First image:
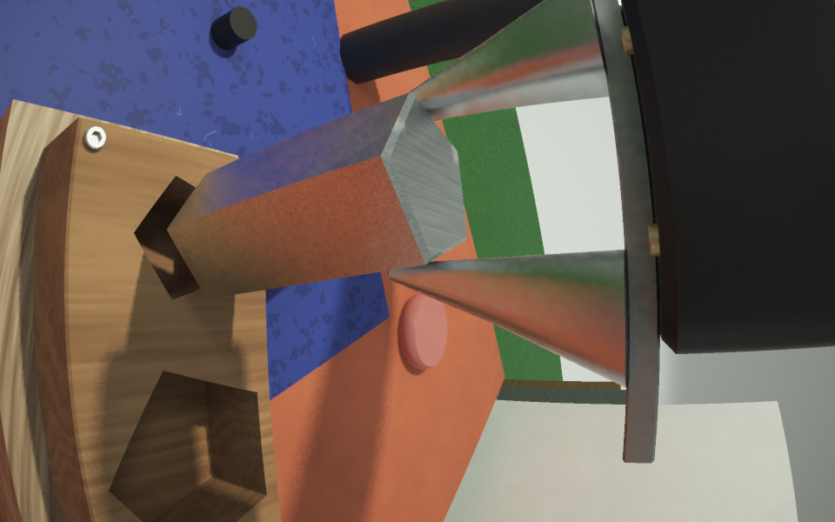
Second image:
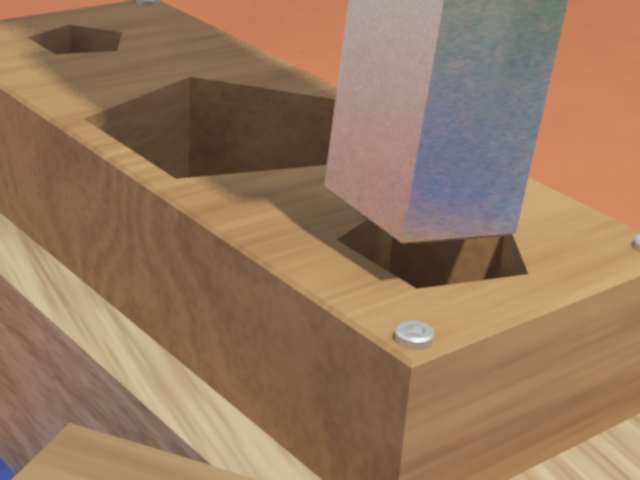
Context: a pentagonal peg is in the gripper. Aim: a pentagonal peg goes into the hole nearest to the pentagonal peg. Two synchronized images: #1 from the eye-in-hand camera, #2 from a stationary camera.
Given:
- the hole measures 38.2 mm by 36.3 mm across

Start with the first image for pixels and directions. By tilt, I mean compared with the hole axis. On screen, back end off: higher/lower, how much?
Higher, 4.9°
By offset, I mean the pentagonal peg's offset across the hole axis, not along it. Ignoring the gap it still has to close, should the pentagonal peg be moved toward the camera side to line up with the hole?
Yes
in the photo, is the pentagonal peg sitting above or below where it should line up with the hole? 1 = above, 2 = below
2
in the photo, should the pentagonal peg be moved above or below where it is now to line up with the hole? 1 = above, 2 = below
1
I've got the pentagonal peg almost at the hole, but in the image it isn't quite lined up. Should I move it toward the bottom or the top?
top
